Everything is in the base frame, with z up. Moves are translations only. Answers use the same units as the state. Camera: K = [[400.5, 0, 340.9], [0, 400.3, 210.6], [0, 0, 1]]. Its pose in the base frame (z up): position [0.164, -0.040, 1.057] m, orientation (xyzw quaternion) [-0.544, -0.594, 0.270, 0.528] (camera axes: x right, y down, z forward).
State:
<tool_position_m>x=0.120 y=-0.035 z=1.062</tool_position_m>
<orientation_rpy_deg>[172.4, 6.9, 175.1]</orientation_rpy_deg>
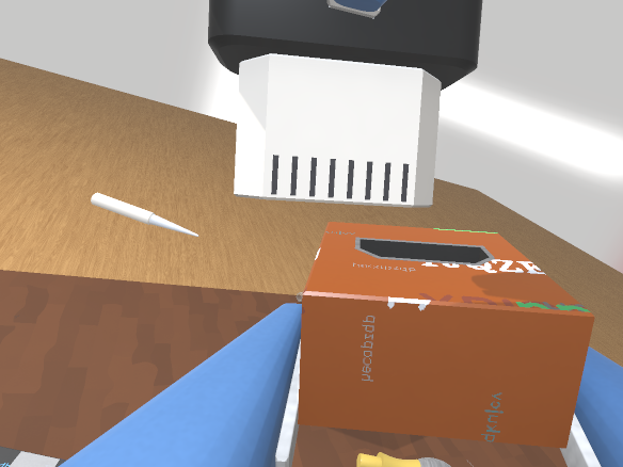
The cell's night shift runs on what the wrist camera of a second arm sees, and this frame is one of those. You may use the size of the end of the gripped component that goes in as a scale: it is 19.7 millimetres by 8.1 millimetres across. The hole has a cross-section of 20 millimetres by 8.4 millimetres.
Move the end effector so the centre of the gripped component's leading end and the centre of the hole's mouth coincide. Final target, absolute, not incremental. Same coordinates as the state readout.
x=0.104 y=-0.015 z=1.053
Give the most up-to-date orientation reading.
[172.4, 6.9, 175.1]
